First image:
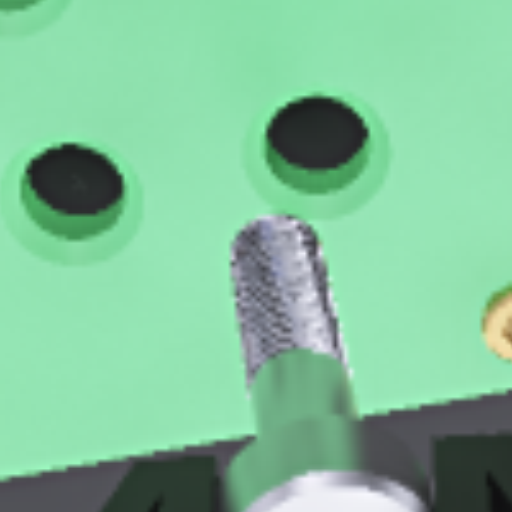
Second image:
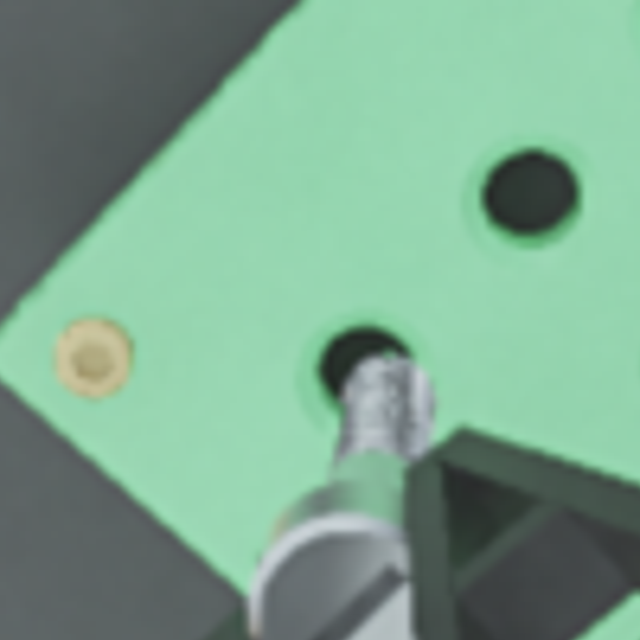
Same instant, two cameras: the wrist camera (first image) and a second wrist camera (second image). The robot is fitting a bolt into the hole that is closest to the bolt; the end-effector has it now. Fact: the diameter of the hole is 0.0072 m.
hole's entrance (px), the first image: (316, 154)
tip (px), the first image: (275, 253)
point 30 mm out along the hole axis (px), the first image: (311, 391)
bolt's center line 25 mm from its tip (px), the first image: (316, 474)
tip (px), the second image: (392, 397)
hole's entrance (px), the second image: (366, 379)
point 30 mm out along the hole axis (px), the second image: (377, 525)
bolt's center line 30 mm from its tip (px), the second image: (356, 589)
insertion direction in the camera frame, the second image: [0.00, -0.12, 0.99]
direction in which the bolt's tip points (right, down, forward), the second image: [0.09, -0.18, 0.98]
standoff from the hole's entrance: 11.8 mm
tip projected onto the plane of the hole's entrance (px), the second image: (387, 347)
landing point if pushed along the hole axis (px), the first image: (279, 168)
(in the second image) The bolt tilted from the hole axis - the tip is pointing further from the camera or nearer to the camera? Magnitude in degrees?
nearer, 3°
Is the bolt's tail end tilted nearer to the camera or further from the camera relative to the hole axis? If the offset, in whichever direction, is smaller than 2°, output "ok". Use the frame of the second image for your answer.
further
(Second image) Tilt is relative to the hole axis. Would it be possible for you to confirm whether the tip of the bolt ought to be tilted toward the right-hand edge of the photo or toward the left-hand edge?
It ought to be tilted toward the left-hand edge.
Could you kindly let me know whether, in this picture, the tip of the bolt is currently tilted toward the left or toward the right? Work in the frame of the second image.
The tip is tilted toward the right.
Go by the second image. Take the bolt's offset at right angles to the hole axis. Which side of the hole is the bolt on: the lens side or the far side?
the lens side
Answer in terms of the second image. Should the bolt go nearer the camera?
No
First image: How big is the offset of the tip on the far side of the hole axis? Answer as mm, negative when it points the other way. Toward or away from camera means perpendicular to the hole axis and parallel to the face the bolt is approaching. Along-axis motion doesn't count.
1.1
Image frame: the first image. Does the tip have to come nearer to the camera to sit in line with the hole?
yes
